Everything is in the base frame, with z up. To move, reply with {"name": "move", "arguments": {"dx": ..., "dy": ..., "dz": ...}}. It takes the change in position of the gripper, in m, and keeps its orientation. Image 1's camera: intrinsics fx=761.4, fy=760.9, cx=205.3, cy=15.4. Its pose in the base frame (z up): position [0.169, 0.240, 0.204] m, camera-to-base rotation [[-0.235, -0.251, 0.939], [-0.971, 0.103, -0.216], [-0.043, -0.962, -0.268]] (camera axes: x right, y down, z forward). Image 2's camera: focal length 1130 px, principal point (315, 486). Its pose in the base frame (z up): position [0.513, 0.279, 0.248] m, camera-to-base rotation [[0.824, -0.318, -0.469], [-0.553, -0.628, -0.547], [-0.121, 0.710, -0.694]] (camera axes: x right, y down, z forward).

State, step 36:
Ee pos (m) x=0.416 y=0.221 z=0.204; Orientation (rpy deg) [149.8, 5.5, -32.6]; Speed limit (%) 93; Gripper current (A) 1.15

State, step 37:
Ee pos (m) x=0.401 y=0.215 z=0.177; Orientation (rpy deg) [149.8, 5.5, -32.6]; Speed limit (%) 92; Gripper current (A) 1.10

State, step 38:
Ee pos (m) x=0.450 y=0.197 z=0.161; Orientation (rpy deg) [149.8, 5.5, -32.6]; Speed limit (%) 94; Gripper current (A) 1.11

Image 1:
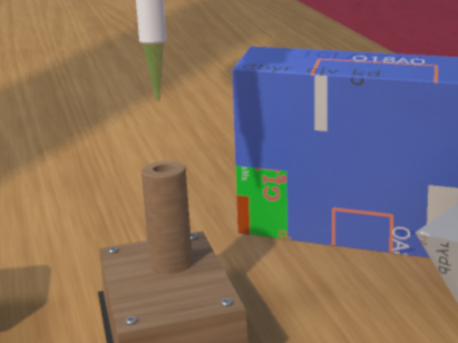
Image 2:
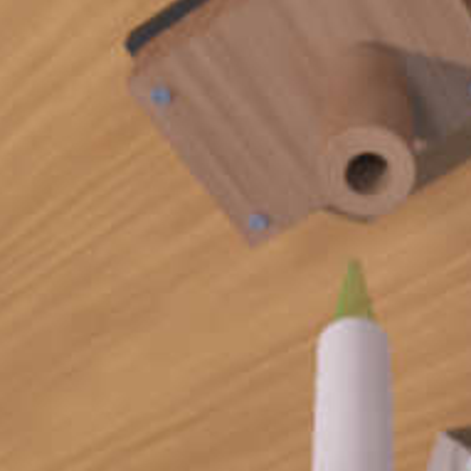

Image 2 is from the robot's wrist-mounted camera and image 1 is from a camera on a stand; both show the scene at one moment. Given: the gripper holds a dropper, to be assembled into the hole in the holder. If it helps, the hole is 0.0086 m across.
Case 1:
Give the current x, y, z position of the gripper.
x=0.450 y=0.197 z=0.161
